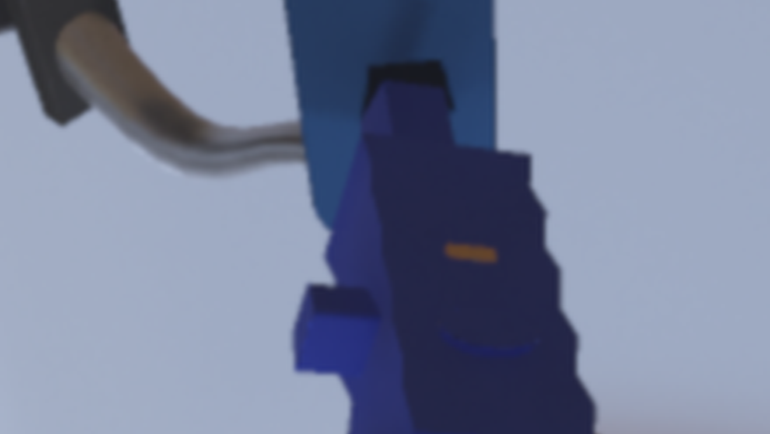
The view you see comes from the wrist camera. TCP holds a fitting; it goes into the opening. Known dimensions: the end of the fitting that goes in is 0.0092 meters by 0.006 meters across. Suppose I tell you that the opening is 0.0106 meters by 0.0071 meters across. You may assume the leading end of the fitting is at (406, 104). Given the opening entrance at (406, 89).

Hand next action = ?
Tilt the fitting's tail end 3.1 degrees left, pivoting on its tip. Turn it 18.3 degrees counterclockwise, as seen from its tail end. Then slide it straight in.
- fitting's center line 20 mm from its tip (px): (430, 231)
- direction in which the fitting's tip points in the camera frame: [-0.13, -0.79, 0.60]
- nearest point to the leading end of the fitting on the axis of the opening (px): (408, 103)
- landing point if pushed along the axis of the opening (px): (404, 91)
